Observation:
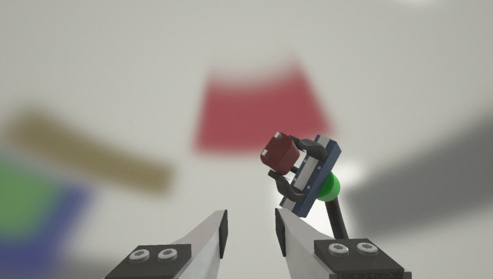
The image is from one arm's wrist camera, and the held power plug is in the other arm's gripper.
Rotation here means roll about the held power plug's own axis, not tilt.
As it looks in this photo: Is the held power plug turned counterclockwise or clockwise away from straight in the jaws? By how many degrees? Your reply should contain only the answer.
clockwise, 5 degrees
